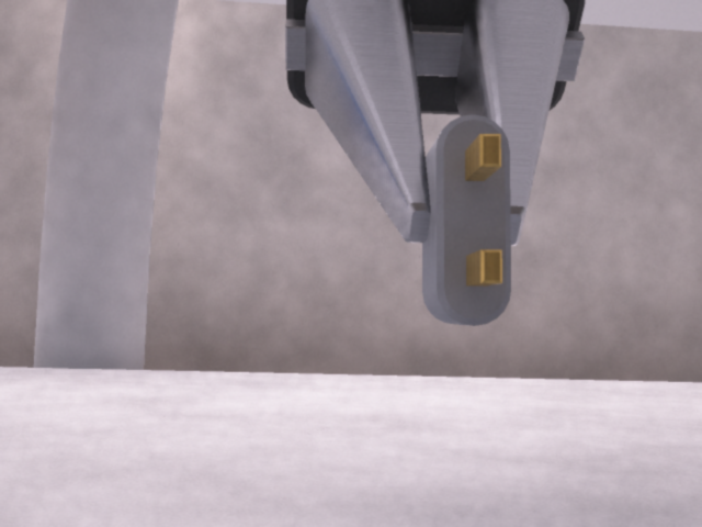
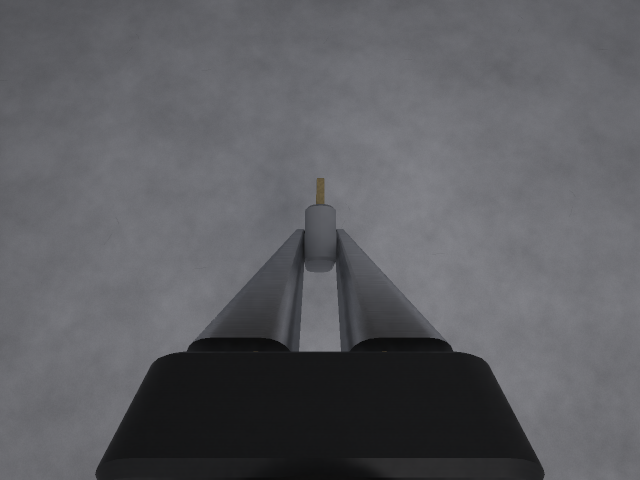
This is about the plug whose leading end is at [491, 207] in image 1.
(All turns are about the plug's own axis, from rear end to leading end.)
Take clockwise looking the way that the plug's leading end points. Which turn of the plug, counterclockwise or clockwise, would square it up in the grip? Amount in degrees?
Counterclockwise, 1.6°
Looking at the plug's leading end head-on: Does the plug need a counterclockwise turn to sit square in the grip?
No
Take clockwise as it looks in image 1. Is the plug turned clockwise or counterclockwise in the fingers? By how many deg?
Counterclockwise, 1.6°
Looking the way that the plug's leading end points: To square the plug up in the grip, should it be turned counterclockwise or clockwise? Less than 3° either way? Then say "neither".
neither
